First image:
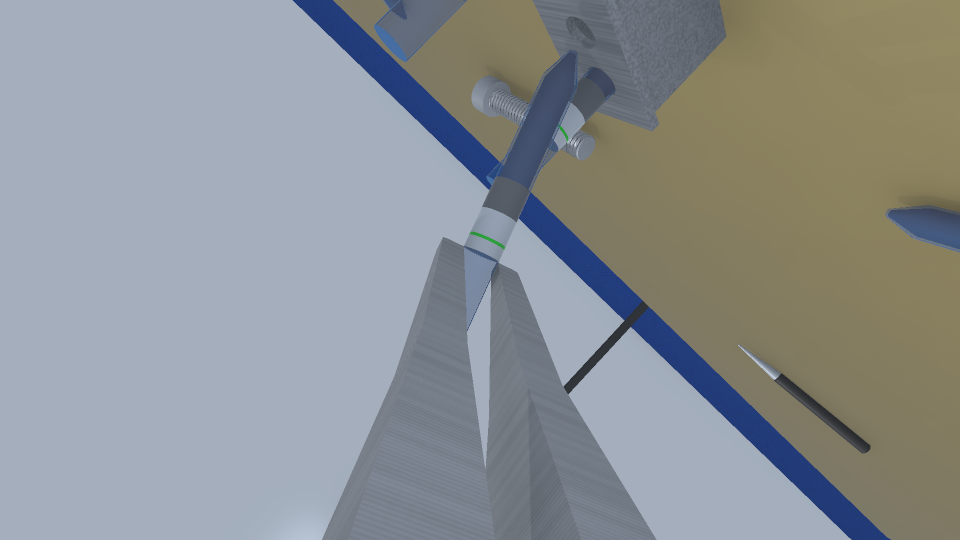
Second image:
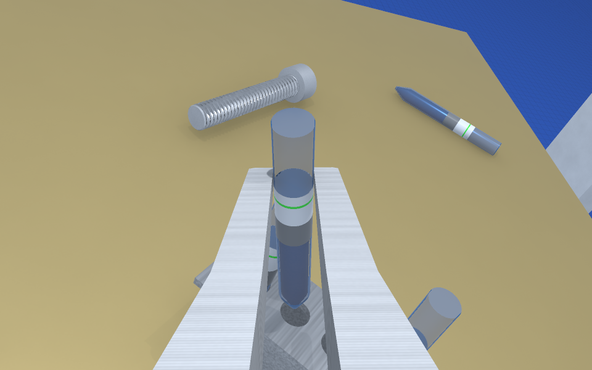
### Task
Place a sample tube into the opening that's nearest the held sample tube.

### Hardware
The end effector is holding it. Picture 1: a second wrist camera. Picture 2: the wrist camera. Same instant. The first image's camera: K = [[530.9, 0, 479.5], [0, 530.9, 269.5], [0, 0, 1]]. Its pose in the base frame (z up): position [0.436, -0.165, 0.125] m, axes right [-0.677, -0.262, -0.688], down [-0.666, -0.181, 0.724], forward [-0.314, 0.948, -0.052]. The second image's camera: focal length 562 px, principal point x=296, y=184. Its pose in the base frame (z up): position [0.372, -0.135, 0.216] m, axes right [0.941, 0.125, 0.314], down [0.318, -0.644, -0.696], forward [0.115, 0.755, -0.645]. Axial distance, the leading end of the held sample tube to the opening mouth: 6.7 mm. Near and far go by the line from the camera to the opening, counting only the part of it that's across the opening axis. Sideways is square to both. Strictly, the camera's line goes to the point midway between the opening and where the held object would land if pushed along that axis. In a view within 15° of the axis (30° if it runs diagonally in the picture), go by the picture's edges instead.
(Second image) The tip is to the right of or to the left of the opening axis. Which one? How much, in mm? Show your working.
Tip at x=294, y=305, opening at x=295, y=312
Gap along the axis ≈ 6.7 mm
Pushed straight in, it lands at x=289, y=315
Its miss has a component of 4.2 px to the left
Scale that way ≈ 2.61 px/mm
Offset = 4.2 / 2.61 = 1.6 mm
Answer: left, 1.6 mm
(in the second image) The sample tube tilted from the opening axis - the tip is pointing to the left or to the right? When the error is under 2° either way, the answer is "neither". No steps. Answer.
right
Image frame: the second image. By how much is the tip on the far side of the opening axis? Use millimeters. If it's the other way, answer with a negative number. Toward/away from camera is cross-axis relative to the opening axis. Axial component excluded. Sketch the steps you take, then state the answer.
The second image: tip at x=294, y=305, opening at x=295, y=312
The first image: tip at x=573, y=52, opening at x=580, y=32
Let g be the gap along the axis, d the offset away from the second image's camera, and s the offset to the right in the second image
s ≈ -1.6 mm
In the second image it looks 2.2 mm out along the axis: 0.62 g + 0.78 d = 2.2
In the first image it looks 5.2 mm out along the axis: 0.89 g + 0.41 d - 0.19 s = 5.2
Solving: g = 6.6 mm, d = -2.4 mm
Answer: -2.4
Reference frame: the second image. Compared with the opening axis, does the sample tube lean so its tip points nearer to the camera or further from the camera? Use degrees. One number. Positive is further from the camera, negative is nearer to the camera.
13
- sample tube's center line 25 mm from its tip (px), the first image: x=540, y=124
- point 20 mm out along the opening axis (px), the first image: x=536, y=78
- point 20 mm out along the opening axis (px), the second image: x=312, y=282
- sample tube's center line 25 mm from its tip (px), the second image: x=294, y=268
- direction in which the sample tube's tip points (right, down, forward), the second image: [0.00, 0.67, 0.74]
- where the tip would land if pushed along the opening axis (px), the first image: x=587, y=37
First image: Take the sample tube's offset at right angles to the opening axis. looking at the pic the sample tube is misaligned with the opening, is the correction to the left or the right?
to the left
